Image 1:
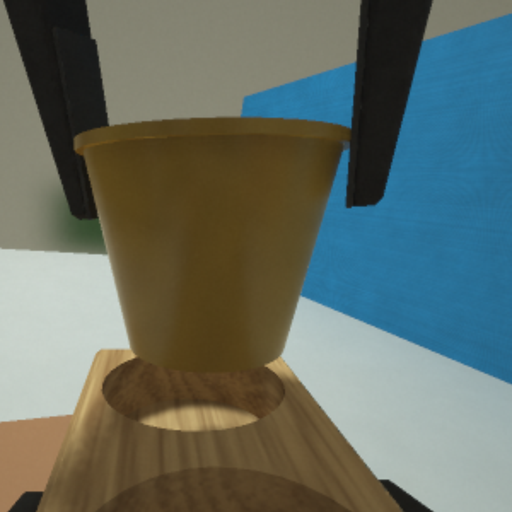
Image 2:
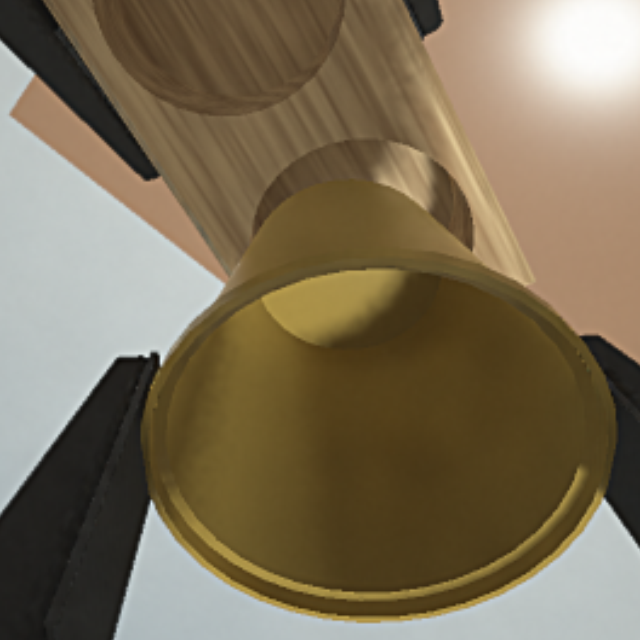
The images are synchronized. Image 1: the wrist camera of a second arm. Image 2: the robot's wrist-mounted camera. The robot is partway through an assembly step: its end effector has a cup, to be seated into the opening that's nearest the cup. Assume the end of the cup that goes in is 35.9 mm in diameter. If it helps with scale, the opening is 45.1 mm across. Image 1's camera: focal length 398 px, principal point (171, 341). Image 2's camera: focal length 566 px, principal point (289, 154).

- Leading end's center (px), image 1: (205, 341)
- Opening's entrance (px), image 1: (192, 381)
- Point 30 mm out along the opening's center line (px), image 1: (193, 261)
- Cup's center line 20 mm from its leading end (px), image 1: (207, 255)
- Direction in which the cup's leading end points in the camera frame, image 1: [0.01, 0.94, 0.34]
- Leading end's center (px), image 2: (347, 269)
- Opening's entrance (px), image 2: (361, 243)
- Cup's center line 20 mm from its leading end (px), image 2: (357, 338)
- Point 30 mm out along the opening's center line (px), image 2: (380, 337)
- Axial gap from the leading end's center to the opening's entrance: 12 mm
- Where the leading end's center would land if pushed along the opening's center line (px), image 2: (343, 239)
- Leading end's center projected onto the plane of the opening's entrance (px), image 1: (204, 385)

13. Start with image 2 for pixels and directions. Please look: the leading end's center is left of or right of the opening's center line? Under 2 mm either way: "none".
Left

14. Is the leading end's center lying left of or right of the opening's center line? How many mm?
Left, 3 mm

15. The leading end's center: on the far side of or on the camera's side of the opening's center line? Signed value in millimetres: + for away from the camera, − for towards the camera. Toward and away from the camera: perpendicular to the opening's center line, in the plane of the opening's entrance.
-2

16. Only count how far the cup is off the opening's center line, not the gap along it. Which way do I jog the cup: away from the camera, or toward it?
away

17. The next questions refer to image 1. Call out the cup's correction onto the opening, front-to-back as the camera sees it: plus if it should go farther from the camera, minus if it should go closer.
+2 mm

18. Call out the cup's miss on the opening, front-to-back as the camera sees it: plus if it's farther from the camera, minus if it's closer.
-2 mm

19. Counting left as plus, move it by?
3 mm

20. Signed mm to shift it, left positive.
3 mm
